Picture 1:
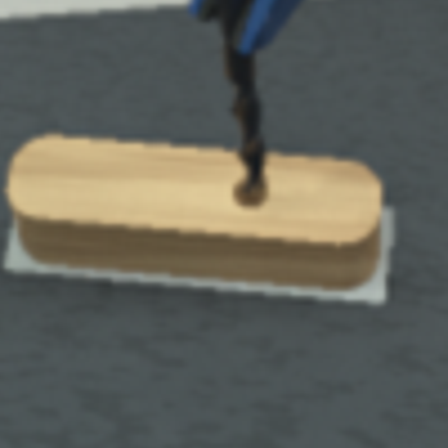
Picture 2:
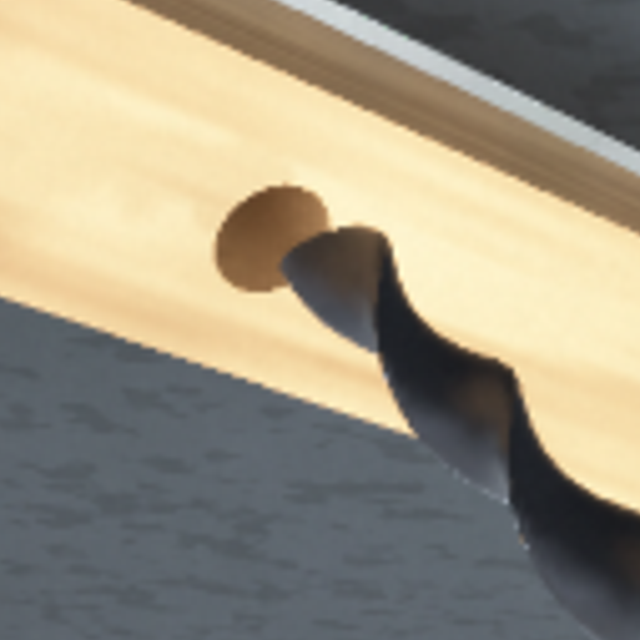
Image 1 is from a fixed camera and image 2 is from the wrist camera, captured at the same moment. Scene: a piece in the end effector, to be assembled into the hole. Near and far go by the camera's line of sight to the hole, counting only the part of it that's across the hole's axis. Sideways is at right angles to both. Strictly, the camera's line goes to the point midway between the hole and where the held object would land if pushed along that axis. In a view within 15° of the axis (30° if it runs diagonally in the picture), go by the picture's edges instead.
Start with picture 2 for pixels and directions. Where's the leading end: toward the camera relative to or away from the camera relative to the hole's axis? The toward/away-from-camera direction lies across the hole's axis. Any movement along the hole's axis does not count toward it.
toward
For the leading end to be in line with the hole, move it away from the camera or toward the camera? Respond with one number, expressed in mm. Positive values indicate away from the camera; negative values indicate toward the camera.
2
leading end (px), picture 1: [254, 186]
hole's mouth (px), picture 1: [250, 192]
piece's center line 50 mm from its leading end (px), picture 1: [240, 61]
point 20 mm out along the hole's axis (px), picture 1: [247, 145]
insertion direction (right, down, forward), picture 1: [0.03, 0.59, 0.80]
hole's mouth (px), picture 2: [272, 239]
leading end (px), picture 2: [328, 250]
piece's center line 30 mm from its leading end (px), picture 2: [546, 493]
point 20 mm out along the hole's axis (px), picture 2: [394, 387]
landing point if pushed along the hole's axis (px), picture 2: [281, 195]
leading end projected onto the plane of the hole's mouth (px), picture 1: [255, 205]
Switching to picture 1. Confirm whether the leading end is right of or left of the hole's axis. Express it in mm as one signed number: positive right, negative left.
1
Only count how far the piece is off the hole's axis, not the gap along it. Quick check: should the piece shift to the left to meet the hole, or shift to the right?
It should shift to the left.
